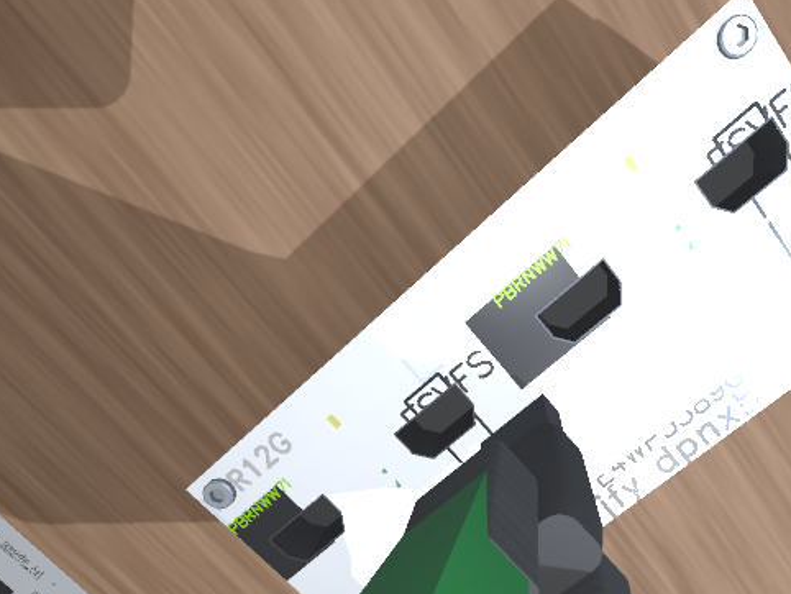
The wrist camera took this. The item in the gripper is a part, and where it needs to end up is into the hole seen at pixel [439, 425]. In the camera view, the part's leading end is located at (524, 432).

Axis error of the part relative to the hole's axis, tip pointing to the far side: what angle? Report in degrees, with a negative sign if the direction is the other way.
-4

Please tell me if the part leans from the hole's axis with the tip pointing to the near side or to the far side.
Near side

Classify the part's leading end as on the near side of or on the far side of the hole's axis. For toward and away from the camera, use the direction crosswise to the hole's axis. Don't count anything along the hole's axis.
Near side

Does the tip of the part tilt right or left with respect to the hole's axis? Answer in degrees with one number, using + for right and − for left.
-1

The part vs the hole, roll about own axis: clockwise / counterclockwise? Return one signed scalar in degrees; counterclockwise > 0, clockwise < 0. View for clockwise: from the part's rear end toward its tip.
1

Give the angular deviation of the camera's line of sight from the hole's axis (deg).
18

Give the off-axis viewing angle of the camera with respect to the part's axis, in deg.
22

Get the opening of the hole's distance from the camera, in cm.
14.3 cm

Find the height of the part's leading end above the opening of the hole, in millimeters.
8.9

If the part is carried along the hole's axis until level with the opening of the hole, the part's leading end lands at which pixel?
(523, 420)

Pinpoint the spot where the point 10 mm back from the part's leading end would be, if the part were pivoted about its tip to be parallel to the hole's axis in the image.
(526, 448)

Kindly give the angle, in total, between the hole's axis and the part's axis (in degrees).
4
